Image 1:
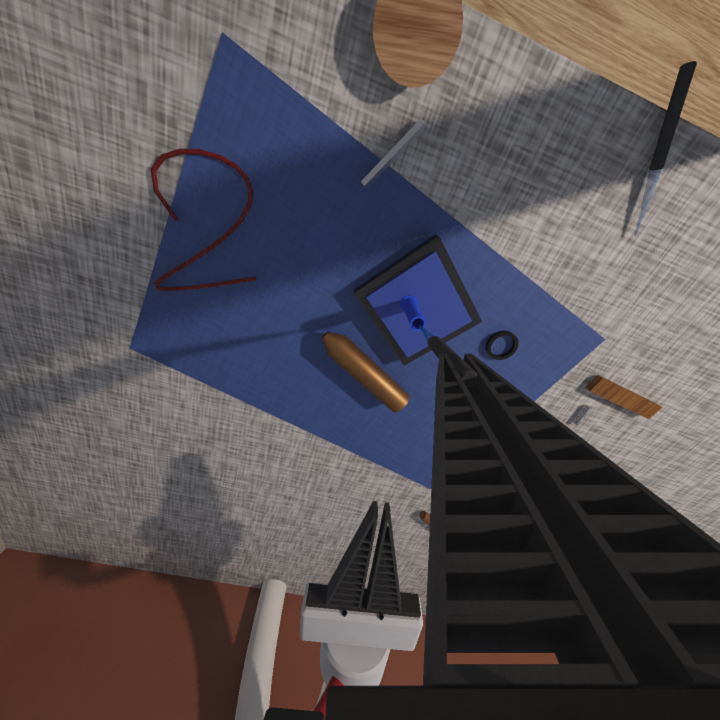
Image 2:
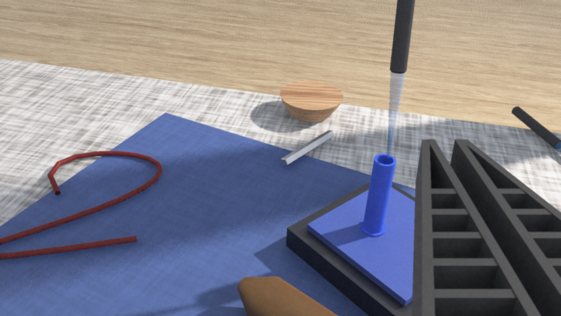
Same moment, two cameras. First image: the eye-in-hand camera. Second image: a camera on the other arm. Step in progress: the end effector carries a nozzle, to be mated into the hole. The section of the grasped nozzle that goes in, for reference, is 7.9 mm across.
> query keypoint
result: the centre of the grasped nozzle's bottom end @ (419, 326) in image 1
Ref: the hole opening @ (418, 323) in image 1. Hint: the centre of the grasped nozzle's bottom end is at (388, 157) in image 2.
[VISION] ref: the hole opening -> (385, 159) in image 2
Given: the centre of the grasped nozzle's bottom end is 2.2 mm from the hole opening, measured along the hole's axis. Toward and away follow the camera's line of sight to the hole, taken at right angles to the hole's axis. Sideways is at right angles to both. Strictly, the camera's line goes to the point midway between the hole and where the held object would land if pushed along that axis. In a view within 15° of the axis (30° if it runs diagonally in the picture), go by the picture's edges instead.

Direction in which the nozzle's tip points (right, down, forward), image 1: [0.00, -0.33, 0.95]
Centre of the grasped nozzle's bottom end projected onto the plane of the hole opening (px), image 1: (419, 325)
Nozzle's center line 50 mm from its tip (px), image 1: (433, 341)
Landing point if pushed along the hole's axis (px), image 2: (387, 160)
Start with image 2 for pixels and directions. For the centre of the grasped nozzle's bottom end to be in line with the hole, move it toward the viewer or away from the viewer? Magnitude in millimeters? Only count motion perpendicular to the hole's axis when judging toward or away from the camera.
Away, 1 mm
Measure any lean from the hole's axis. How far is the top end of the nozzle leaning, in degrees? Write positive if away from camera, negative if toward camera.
+9°
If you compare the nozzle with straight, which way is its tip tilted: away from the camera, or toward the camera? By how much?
Toward the camera, 9 degrees
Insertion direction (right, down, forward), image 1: [0.00, -0.49, 0.87]
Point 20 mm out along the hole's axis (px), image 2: (390, 131)
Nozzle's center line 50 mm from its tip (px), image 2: (397, 75)
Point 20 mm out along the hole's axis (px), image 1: (422, 333)
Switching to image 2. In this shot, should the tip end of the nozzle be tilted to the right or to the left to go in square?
It should be tilted to the left.
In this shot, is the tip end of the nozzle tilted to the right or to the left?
It's tilted to the right.
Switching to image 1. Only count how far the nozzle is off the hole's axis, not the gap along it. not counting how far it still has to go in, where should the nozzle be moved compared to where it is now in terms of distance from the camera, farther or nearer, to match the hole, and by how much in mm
nearer, 2 mm
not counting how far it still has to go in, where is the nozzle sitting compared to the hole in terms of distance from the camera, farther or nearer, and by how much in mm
farther, 2 mm
